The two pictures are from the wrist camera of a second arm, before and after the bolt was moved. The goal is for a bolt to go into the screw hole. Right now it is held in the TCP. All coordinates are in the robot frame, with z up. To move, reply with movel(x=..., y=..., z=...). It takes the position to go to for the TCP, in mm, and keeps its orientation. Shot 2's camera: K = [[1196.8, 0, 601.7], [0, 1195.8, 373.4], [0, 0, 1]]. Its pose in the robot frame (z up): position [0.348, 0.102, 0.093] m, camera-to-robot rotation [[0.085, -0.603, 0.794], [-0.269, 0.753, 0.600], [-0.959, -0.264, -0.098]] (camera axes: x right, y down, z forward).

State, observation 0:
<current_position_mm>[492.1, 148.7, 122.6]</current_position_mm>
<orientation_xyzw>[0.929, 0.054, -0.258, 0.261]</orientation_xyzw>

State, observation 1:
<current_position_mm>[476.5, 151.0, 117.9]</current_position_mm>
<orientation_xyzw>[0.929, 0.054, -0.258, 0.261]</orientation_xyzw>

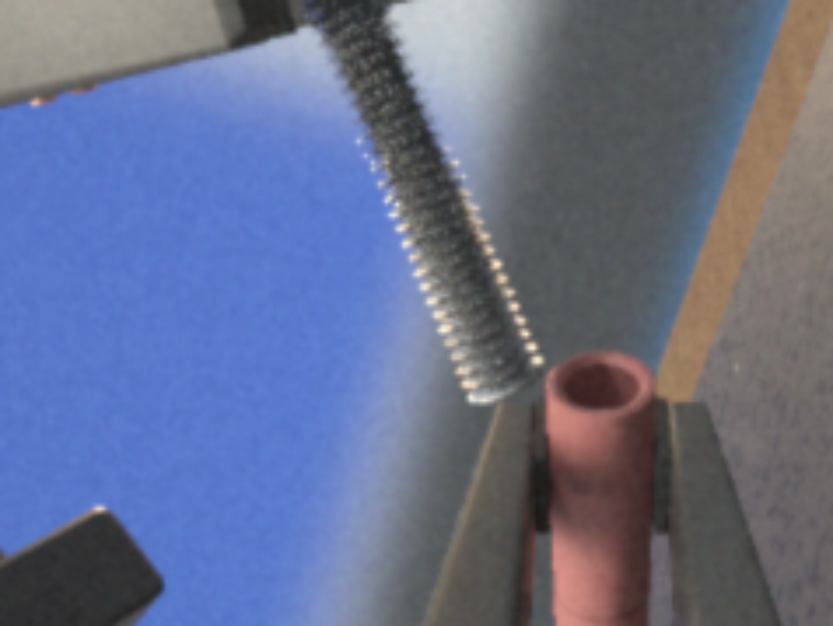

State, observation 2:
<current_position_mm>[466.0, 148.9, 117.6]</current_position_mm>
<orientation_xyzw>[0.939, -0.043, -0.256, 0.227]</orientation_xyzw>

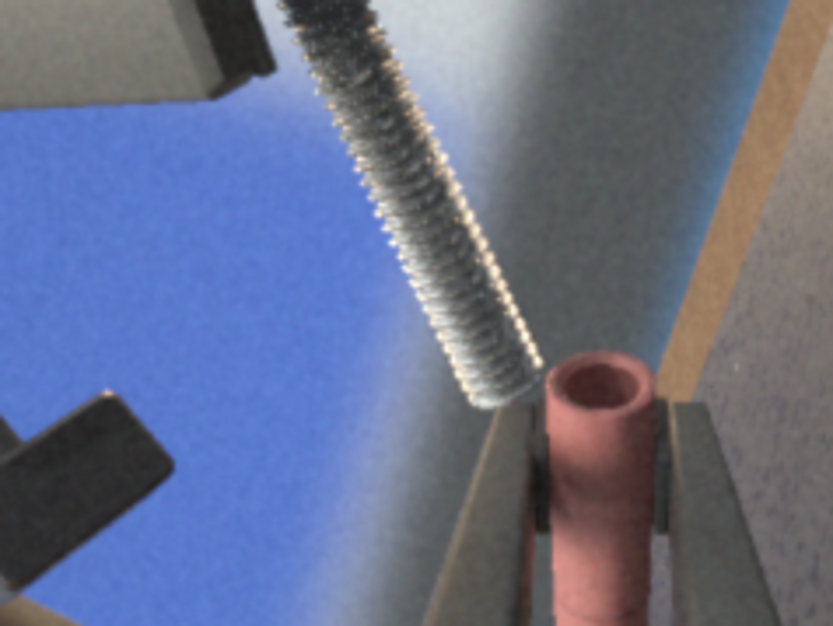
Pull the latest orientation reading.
[0.939, -0.043, -0.256, 0.227]

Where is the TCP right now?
[466.0, 148.9, 117.6]

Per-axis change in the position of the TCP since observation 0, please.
[-26.1, 0.2, -5.0]

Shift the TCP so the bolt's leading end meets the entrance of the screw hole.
movel(x=482.2, y=156.6, z=104.8)
